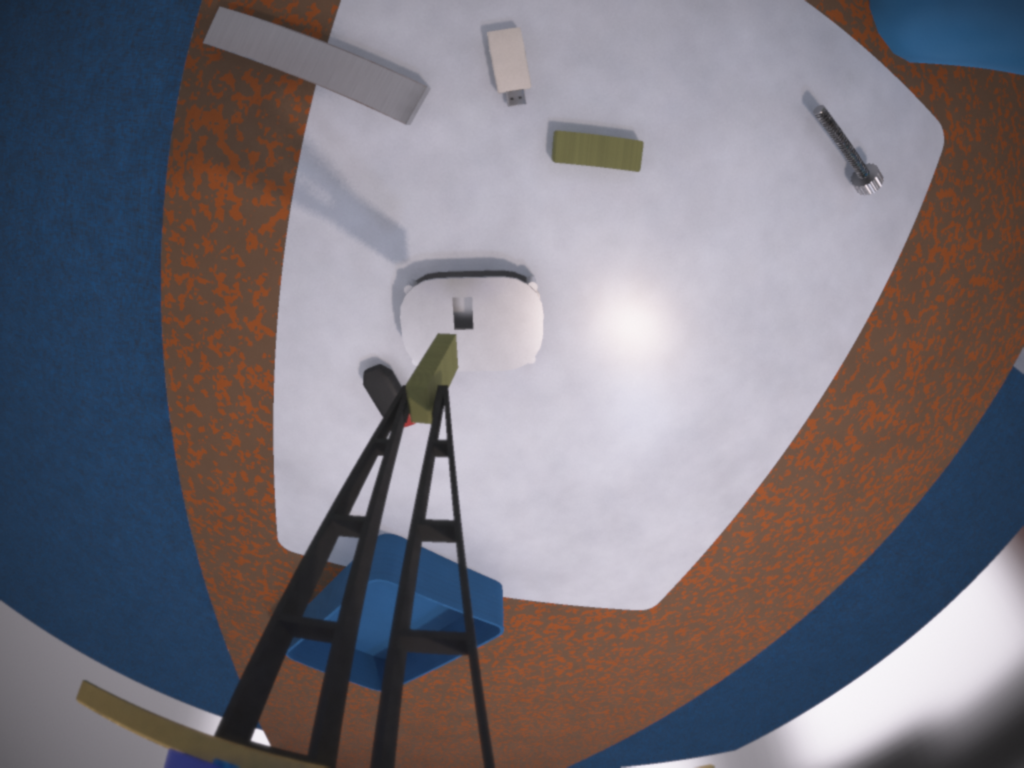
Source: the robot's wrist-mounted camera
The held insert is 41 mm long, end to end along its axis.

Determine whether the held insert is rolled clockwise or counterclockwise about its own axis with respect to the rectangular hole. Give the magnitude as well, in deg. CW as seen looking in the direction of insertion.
0°
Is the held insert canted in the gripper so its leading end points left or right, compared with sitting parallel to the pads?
right
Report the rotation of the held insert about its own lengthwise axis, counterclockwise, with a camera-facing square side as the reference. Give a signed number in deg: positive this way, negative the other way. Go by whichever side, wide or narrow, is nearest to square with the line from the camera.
29
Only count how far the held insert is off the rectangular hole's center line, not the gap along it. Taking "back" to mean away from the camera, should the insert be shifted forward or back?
back
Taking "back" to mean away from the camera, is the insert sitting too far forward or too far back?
too far forward
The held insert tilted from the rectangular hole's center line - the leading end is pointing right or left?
right
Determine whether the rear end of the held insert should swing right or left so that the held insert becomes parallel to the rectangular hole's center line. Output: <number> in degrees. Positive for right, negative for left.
9
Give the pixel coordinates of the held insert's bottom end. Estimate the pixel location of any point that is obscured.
[448, 349]
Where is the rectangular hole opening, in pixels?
[463, 313]
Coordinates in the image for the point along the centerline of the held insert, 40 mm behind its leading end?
[418, 405]
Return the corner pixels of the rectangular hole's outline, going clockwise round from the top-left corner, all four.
[452, 297], [472, 297], [473, 329], [454, 330]
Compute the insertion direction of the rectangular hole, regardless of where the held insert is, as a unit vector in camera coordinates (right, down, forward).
[-0.03, -0.53, 0.85]
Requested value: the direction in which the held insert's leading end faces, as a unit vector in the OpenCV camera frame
[0.13, -0.52, 0.85]
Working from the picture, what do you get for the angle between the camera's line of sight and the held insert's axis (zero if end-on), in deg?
31°
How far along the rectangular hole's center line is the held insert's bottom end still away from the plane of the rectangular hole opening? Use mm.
42.0 mm
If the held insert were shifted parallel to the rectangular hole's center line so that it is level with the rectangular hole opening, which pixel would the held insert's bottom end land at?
[456, 308]
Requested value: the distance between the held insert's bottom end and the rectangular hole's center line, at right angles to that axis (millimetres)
4.0 mm
